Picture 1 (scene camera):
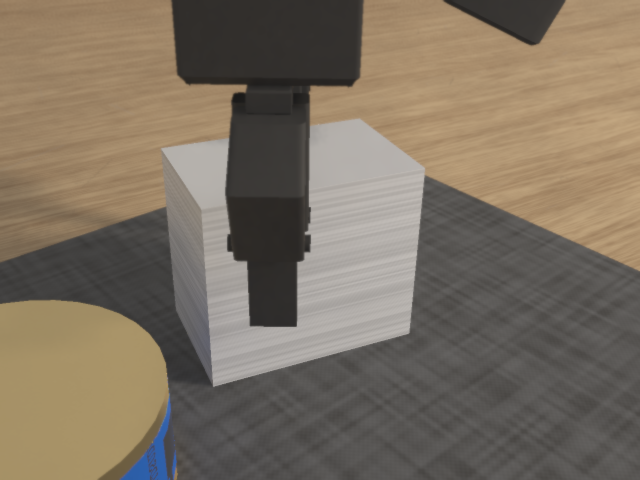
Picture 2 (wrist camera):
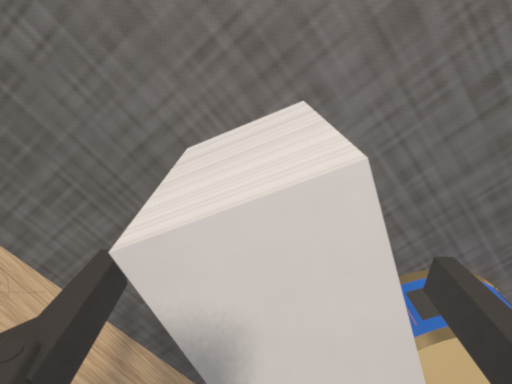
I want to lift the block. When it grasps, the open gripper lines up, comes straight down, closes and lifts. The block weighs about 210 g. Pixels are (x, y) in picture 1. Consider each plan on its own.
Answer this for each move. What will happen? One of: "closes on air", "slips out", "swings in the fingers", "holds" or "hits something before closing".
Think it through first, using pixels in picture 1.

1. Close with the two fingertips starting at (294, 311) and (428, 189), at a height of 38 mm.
Way in: clear.
The fingers overlap it by 28 mm from their tips.
They meet a corner or a slope.
That's too steep for friction to hold.
Answer: slips out

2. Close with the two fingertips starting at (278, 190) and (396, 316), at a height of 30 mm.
Way in: clear.
The fingers overlap it by 37 mm from their tips.
Width at the pads: 46 mm
Once gripped, the pads press on it head-on.
Weight: about 210 g
Center of mass: (290, 244), 15 mm horizontally from the middle of where it's gripped
The pads can hold that.
Answer: holds
